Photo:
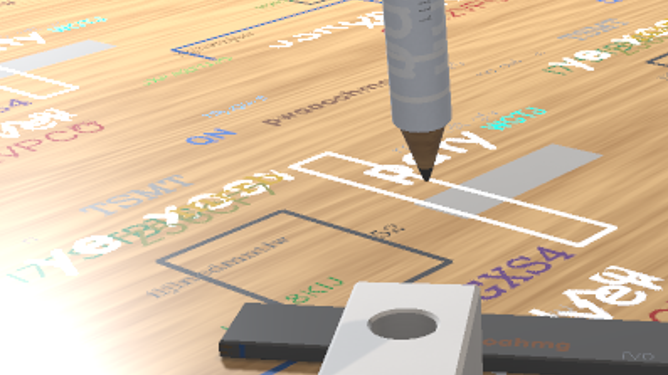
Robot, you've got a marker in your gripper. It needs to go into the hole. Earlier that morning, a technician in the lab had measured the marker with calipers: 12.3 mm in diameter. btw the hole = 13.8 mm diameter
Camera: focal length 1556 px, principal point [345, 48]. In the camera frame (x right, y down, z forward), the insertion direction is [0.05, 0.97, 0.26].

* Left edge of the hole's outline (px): [370, 324]

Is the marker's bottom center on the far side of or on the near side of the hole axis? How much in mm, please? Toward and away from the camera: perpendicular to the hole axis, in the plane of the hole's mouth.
Far side, 10.6 mm
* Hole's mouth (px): [403, 323]
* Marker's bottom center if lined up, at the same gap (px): [398, 198]
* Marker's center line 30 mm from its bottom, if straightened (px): [421, 40]
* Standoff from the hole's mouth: 27.4 mm
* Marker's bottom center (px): [426, 179]
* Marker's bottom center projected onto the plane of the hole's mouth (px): [430, 301]

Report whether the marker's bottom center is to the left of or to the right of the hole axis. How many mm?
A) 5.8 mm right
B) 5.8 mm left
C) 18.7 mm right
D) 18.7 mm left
A

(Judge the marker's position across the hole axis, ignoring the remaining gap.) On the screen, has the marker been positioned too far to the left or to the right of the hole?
It has been positioned too far to the right.

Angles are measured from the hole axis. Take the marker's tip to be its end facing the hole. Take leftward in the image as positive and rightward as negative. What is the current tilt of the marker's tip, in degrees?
-2.1°

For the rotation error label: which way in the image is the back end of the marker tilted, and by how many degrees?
Left, 2.1°

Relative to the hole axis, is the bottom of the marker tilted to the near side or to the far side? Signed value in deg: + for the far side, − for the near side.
11.0
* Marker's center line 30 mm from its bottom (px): [417, 50]
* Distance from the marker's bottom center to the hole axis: 12.1 mm
